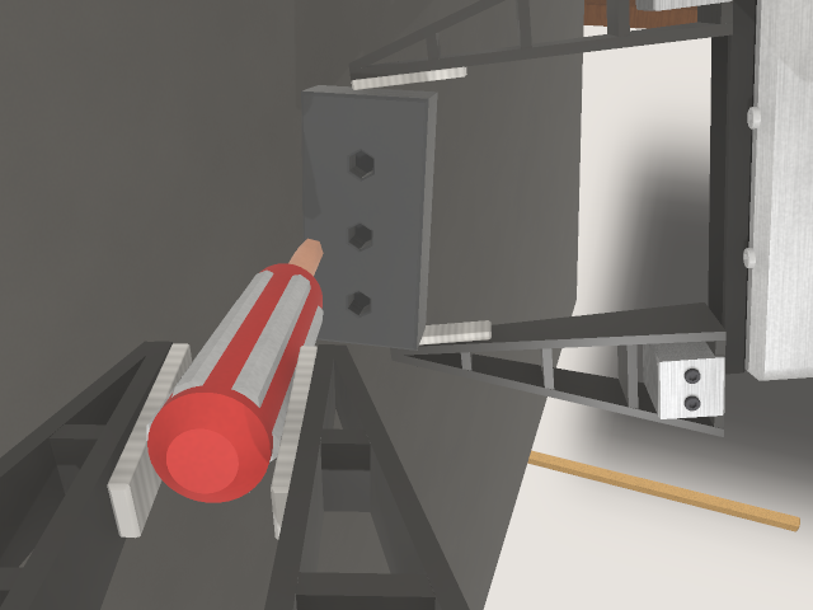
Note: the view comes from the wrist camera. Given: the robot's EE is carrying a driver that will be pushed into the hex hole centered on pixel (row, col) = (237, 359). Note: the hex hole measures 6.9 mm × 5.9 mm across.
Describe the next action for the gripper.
Swing the driver's tail end 10° to the left and 4° toward the bottom of the picture, pivoting on its tip. Turn it 17° clockwise, as seen from its tail end. Move the driver 9 mm to the right. Then slide it straight in.
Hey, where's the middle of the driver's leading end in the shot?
(311, 249)
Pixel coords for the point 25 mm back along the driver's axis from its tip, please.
(297, 276)
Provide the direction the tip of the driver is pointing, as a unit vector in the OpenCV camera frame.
[0.00, -0.29, 0.96]
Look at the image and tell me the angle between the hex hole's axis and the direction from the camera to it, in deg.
21
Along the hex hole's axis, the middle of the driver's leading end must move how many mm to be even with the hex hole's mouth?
12 mm
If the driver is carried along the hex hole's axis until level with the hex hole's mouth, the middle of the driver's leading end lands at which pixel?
(324, 236)
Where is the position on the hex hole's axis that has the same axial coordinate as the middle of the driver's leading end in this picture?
(348, 250)
